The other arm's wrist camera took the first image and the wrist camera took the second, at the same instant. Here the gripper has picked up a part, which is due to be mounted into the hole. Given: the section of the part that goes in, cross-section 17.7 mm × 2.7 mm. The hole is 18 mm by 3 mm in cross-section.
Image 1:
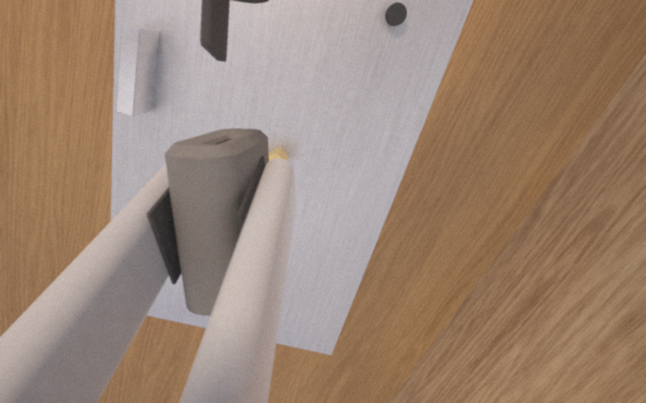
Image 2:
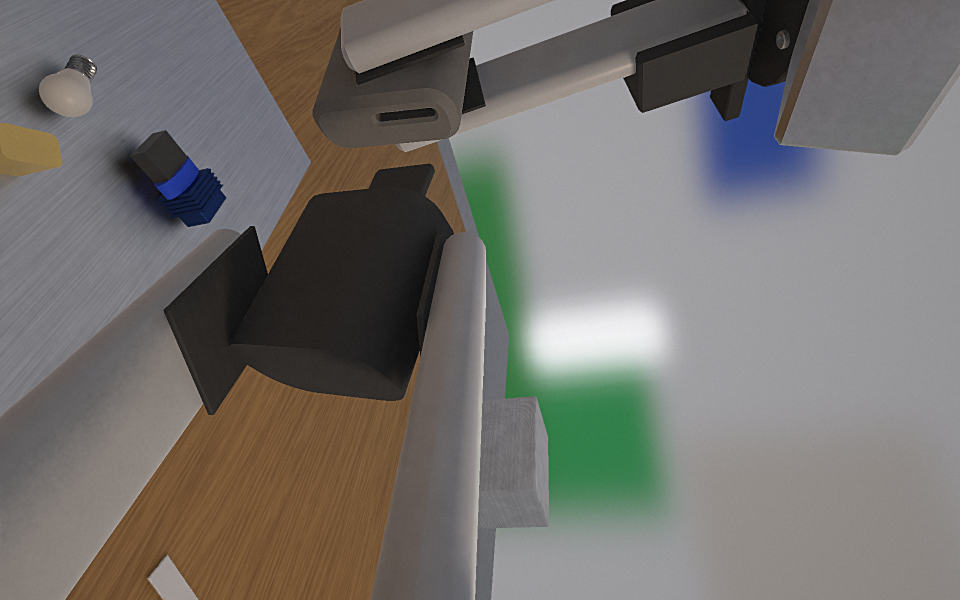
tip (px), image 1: (214, 54)
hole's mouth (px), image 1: (223, 139)
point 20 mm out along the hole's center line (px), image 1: (216, 61)
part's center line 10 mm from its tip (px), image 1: (216, 10)
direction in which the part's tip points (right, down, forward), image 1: [-0.11, 0.98, 0.18]
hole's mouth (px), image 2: (404, 117)
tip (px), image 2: (405, 170)
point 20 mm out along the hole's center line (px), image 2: (392, 171)
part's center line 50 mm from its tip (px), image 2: (331, 339)
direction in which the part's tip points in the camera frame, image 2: [0.23, -0.84, 0.50]
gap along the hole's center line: 21 mm
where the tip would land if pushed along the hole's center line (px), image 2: (417, 111)
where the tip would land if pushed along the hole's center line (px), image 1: (221, 141)

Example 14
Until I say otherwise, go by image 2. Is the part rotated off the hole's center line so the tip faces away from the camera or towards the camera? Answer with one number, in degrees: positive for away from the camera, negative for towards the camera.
1

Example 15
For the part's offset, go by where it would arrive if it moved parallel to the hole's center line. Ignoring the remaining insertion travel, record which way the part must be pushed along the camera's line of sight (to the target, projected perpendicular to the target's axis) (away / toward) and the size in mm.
Away, 3 mm

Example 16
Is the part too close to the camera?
Yes.

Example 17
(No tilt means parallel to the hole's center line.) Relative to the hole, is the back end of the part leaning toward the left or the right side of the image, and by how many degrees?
Toward the left side, 9 degrees

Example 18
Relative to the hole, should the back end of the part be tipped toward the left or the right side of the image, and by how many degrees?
Toward the right side, 9 degrees

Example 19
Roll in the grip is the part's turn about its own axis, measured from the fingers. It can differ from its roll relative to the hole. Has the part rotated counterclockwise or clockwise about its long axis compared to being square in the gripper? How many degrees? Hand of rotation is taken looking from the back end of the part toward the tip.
counterclockwise, 20°

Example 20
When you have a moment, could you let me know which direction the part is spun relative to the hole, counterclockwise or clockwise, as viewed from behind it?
Counterclockwise

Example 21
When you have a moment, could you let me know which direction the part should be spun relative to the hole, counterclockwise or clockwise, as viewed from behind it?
Clockwise

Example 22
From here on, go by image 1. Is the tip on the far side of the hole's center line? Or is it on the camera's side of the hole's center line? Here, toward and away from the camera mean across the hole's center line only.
camera's side

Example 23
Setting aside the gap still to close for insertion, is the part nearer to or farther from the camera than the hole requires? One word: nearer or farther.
nearer
